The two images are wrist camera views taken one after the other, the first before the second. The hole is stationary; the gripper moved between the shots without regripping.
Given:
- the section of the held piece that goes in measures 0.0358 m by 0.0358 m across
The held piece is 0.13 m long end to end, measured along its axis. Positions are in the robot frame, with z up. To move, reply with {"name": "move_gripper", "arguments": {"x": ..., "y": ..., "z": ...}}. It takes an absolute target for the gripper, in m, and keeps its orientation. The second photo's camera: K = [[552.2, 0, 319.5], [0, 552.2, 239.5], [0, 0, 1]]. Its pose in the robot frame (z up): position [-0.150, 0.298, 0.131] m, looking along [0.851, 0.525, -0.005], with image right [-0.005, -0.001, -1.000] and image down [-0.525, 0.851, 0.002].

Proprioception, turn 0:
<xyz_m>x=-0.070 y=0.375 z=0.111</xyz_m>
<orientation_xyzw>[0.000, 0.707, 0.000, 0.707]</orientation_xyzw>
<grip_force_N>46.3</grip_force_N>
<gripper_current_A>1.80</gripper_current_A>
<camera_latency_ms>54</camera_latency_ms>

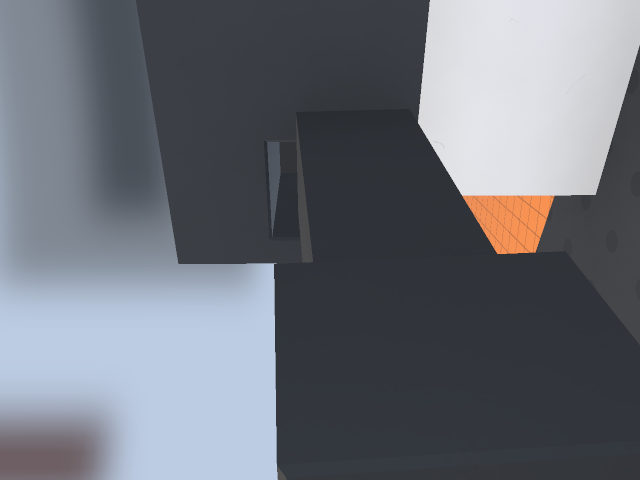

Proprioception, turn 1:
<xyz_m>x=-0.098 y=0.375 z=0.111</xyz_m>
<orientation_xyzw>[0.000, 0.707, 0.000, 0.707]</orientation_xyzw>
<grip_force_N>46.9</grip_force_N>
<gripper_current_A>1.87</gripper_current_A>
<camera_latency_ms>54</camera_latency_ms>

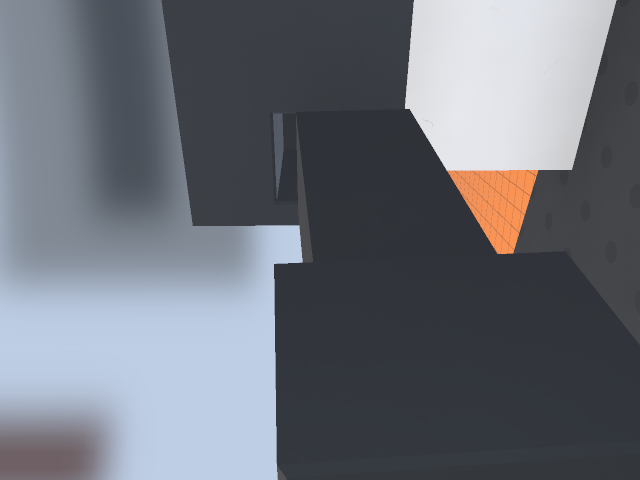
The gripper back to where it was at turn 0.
{"name": "move_gripper", "arguments": {"x": -0.070, "y": 0.375, "z": 0.111}}
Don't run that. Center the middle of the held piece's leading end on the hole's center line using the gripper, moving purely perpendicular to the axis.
{"name": "move_gripper", "arguments": {"x": -0.098, "y": 0.388, "z": 0.120}}
